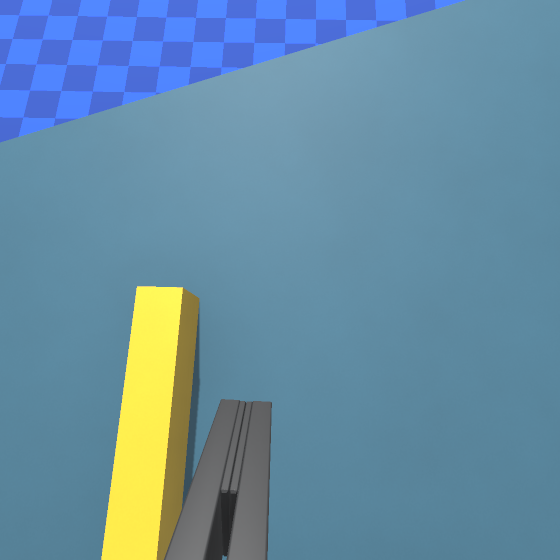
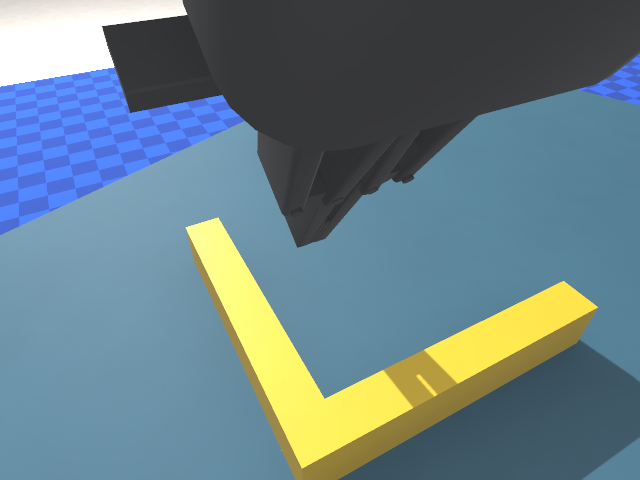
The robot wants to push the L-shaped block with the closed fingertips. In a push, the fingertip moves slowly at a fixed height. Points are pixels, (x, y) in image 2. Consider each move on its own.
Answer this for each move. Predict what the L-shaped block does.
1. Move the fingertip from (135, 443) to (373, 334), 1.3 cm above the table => It slides along with almost no turn.
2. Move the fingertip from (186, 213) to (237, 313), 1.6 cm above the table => It slides, and turns counterclockwise by about 15° (seen from above).
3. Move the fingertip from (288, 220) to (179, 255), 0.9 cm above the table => It slides, and turns counterclockwise by about 15° (seen from above).
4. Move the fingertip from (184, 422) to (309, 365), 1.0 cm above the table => It slides along with almost no turn.
